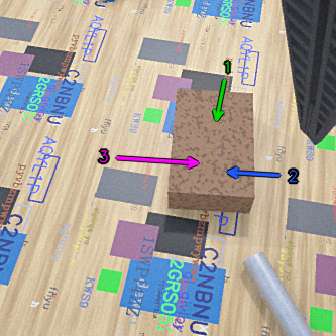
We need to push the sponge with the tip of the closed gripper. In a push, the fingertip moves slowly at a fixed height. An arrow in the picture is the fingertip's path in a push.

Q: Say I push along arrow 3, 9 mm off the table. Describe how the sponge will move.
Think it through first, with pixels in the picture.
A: The push goes from (117, 158) to (196, 163).
In the picture, it goes mostly right.
The center of mass is at (212, 148). Projected to the push's height, it's at (211, 152).
The push's line passes below the center of mass.
Pushing right, below the center of mass, turns it counterclockwise.
Answer: It slides, and turns counterclockwise by about 15° (seen from above).
